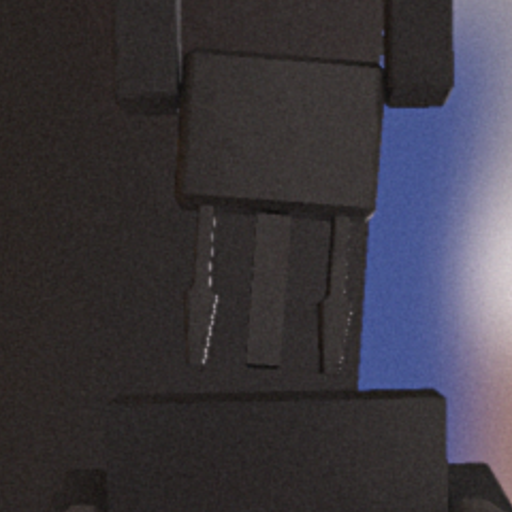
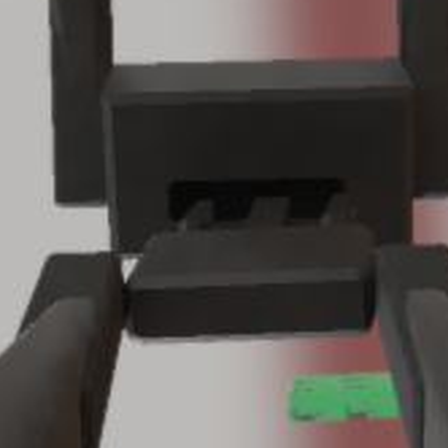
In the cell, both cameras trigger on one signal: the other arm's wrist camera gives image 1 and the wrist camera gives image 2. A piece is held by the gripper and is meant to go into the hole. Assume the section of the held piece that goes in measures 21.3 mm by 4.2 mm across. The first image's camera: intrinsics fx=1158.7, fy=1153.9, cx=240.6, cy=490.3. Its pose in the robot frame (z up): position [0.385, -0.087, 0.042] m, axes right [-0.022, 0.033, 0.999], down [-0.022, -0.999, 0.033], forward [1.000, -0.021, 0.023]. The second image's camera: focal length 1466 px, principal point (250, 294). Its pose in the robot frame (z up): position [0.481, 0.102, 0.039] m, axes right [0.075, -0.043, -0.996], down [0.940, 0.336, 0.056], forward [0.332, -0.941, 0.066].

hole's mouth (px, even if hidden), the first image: (278, 397)
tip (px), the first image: (262, 369)
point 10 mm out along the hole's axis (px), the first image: (277, 318)
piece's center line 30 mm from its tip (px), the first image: (279, 131)
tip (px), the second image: (273, 213)
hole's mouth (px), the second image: (256, 199)
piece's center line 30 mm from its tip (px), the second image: (253, 284)
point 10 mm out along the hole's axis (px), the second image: (257, 222)
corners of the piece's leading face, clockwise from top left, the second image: (196, 200), (349, 193), (351, 226), (198, 233)
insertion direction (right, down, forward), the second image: [-0.01, -0.33, 0.94]
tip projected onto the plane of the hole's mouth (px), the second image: (272, 205)
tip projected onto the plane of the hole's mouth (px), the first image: (262, 398)
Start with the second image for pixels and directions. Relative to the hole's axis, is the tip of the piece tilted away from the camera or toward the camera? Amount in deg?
away, 2.2 degrees
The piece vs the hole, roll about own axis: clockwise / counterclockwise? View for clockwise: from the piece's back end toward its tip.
counterclockwise
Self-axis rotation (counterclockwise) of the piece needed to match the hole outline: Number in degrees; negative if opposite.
-2.9
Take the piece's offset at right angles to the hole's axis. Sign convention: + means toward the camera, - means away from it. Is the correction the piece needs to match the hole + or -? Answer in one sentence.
The correction is +.
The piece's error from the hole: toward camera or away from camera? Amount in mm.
Away from camera, 0.9 mm.
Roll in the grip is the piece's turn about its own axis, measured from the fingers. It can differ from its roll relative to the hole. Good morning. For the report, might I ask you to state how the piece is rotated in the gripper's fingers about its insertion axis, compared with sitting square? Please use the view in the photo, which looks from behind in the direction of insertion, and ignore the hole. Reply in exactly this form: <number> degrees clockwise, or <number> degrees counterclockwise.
2.8 degrees counterclockwise
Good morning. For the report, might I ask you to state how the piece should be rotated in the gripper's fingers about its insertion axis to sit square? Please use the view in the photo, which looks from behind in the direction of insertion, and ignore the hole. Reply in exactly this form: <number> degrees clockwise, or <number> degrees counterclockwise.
2.8 degrees clockwise
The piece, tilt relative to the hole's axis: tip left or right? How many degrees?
right, 5.3 degrees
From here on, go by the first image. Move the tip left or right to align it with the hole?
right
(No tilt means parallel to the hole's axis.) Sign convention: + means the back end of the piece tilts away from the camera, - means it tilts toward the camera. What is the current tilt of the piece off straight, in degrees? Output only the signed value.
-2.0
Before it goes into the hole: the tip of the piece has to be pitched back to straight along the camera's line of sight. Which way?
Toward the lens
